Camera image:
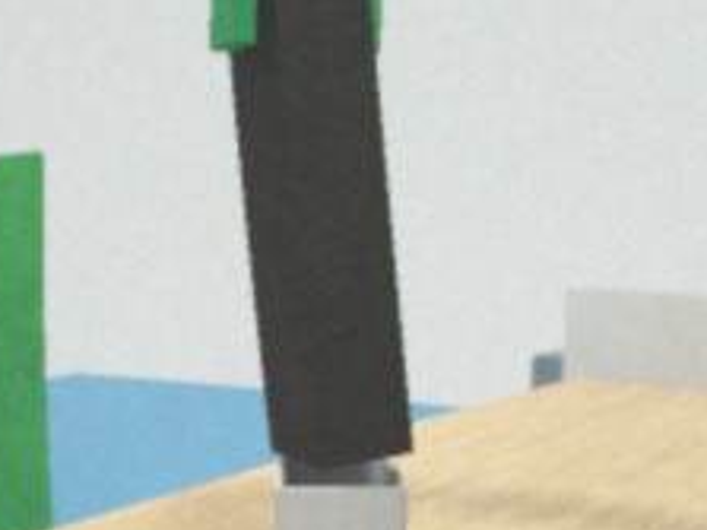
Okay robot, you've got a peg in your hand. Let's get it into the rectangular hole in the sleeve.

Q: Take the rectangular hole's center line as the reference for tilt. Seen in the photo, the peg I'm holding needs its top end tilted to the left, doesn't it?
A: No
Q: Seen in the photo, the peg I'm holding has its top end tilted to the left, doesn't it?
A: Yes
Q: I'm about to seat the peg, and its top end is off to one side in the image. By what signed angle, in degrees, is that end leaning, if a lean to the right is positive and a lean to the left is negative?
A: -7°
